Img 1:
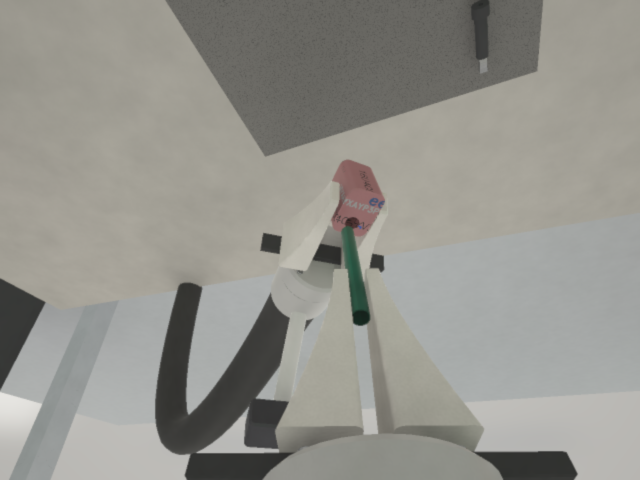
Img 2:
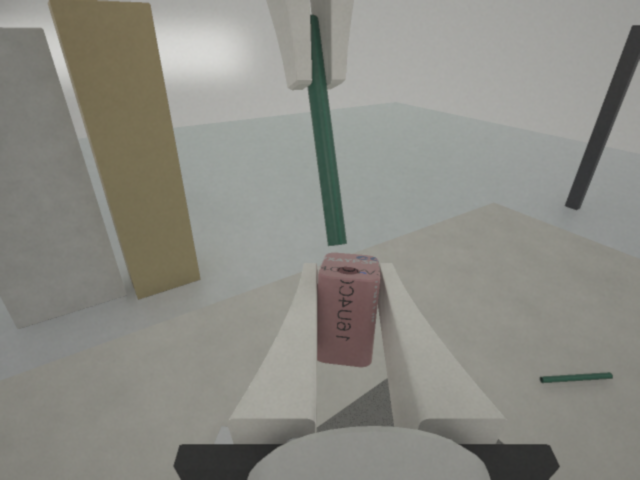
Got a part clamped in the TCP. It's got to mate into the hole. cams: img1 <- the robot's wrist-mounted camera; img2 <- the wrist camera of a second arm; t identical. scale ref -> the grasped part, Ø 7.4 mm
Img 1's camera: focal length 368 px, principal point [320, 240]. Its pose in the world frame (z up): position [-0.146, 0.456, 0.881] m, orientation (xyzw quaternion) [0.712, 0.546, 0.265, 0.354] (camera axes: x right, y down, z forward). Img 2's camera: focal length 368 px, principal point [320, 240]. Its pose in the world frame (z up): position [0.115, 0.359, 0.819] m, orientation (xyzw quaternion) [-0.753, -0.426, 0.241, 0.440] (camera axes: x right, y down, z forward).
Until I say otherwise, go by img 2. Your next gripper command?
Tilt the part's tail end 11 deg right and 13 deg towards the camera, pivoting on its leading end. Move the part 4.6 mm right. Then slide it straight in.
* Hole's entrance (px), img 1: [352, 223]
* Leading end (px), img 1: [347, 232]
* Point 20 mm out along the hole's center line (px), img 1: [358, 244]
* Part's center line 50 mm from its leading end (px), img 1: [353, 273]
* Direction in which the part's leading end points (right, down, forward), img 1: [0.01, -0.39, 0.92]
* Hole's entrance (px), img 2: [347, 270]
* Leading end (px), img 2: [337, 244]
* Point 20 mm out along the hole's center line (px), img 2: [351, 219]
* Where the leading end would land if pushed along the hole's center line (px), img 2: [335, 270]
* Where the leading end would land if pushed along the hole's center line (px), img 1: [344, 222]
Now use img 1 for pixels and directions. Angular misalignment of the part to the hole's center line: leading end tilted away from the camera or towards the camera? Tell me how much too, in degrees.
Away, 17 deg
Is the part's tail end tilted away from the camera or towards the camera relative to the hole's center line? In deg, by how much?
Towards, 17 deg
